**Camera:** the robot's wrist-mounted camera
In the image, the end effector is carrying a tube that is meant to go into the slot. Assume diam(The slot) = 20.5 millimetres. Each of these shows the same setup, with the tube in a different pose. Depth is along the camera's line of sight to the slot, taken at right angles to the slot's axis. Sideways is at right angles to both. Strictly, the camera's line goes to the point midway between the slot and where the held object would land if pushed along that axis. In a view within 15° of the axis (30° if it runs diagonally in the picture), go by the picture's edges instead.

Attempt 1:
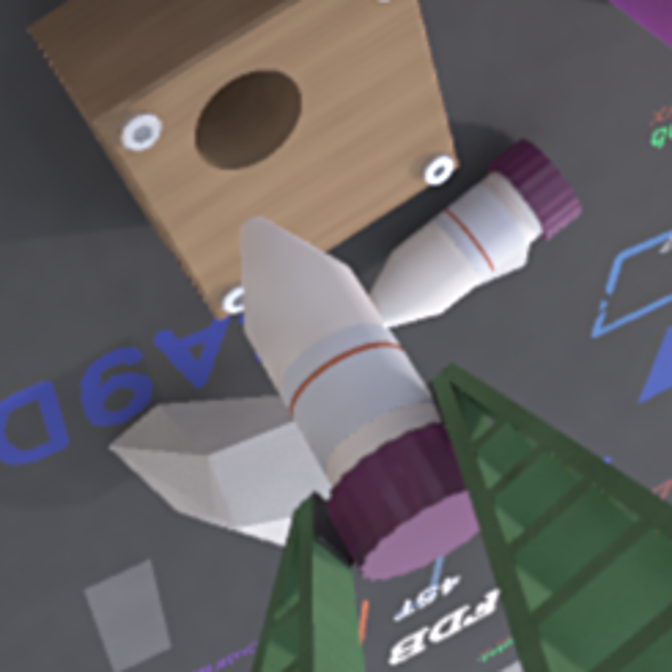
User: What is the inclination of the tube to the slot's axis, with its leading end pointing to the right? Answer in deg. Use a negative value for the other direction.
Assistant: 5
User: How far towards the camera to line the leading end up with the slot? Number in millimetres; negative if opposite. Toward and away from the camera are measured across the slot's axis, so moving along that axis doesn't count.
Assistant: 9.4
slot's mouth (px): [249, 121]
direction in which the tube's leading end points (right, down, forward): [-0.43, -0.79, 0.43]

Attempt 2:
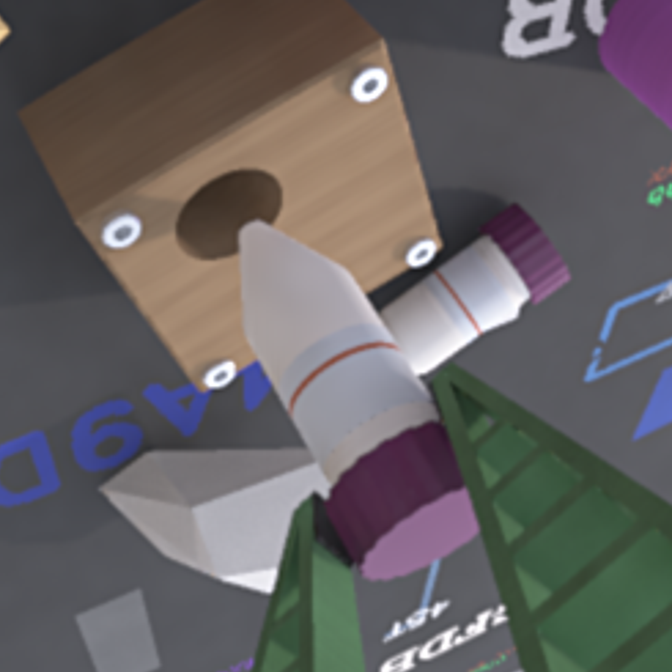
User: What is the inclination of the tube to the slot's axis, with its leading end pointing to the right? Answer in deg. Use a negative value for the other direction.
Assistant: 2
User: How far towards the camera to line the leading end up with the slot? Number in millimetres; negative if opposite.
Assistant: 0.9
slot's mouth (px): [229, 215]
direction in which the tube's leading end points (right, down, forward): [-0.43, -0.78, 0.45]

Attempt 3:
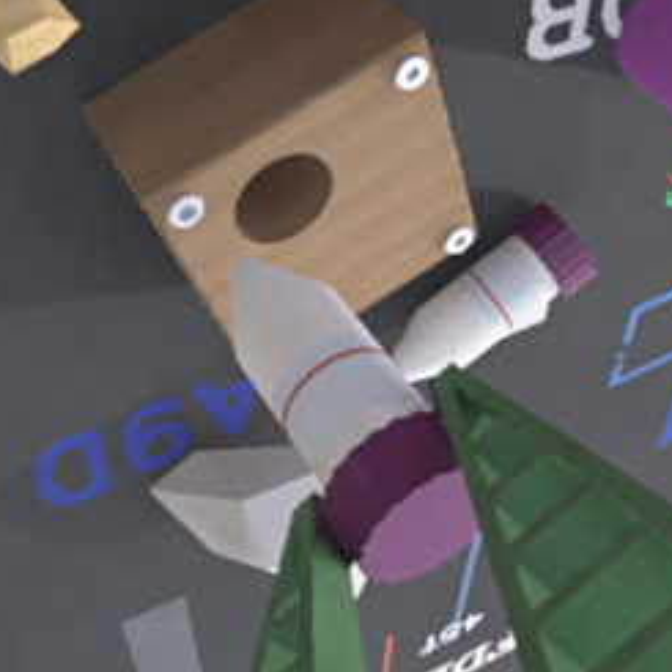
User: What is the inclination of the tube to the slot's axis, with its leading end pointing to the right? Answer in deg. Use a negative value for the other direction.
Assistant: -1
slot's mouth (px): [284, 199]
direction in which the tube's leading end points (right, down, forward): [-0.46, -0.68, 0.57]

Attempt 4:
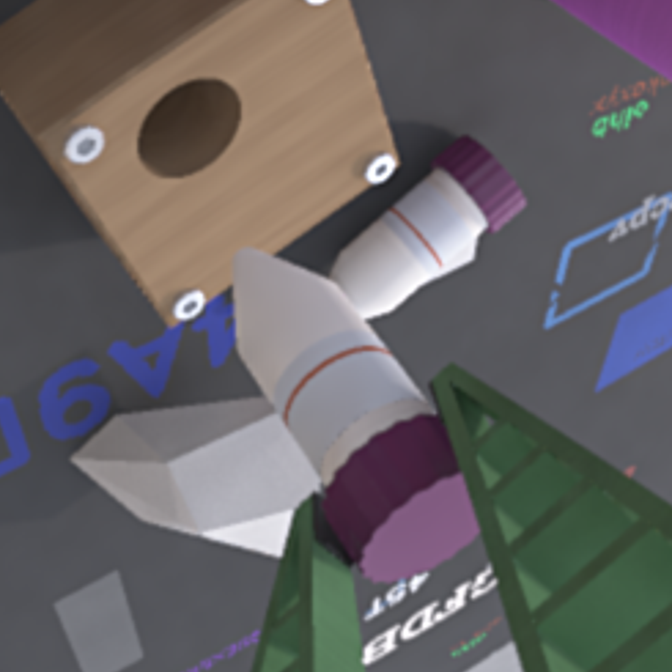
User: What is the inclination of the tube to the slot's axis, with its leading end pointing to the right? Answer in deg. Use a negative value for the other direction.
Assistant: 4
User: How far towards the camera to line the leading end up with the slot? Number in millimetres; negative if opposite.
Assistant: 16.0
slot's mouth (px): [190, 129]
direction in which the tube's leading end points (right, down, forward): [-0.45, -0.71, 0.54]

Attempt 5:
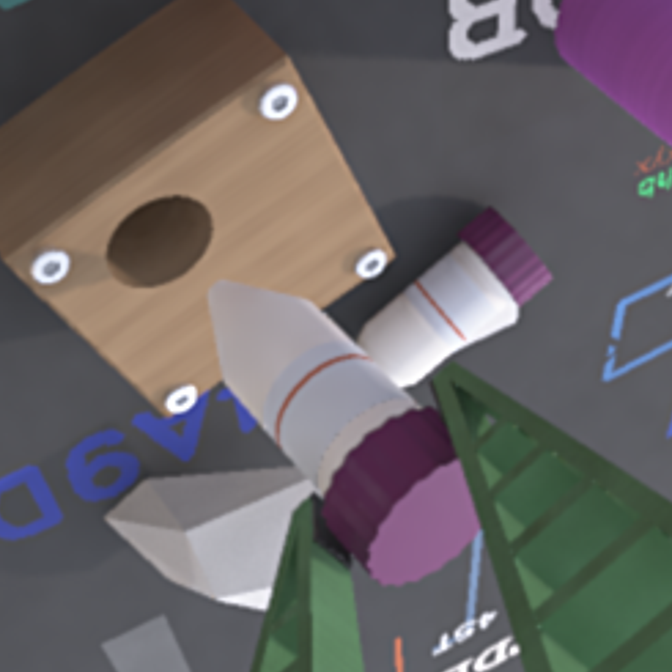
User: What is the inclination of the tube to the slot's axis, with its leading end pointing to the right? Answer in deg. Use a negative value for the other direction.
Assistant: -7
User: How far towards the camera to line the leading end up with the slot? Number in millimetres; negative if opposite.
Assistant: 8.1
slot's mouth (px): [160, 243]
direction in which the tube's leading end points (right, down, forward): [-0.53, -0.61, 0.60]

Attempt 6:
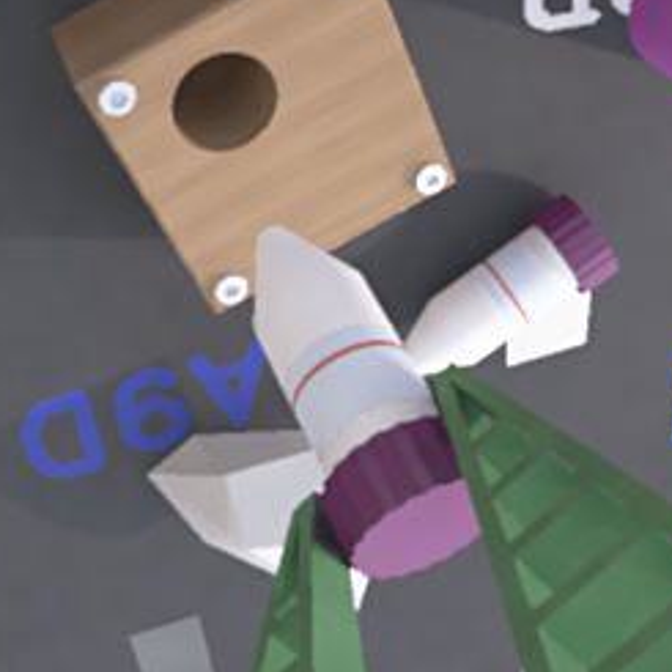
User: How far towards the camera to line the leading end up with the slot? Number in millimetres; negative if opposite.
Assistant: 12.3
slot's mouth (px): [225, 102]
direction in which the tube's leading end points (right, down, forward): [-0.37, -0.77, 0.52]

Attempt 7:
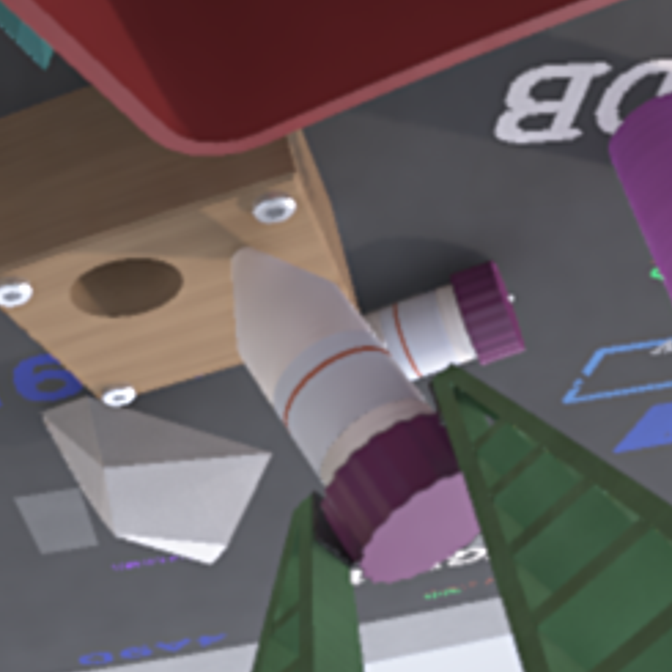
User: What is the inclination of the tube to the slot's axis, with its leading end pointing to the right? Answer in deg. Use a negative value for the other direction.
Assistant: -17
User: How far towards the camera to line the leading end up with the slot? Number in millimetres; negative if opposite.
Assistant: -4.9
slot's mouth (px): [126, 288]
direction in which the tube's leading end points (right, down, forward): [-0.45, -0.71, 0.54]

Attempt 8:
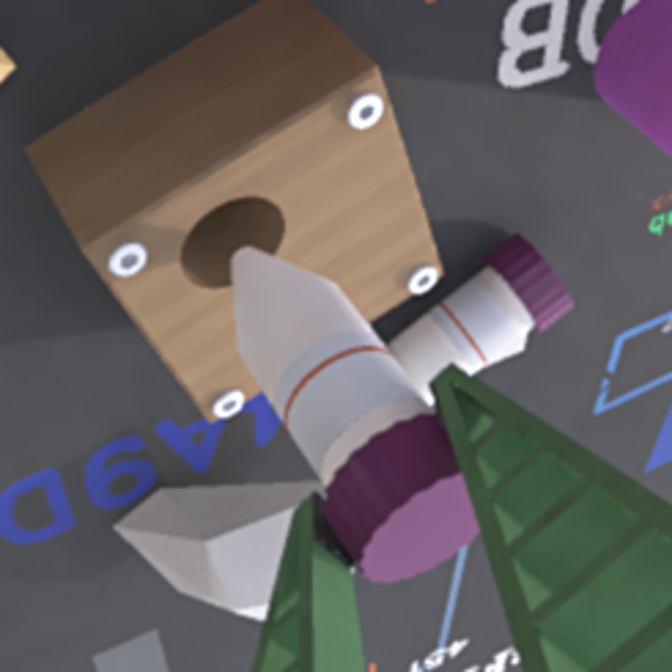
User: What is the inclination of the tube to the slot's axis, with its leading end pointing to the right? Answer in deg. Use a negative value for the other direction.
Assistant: 0
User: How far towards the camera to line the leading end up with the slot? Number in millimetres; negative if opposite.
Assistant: 0.0
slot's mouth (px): [233, 243]
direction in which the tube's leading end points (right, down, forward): [-0.45, -0.71, 0.54]
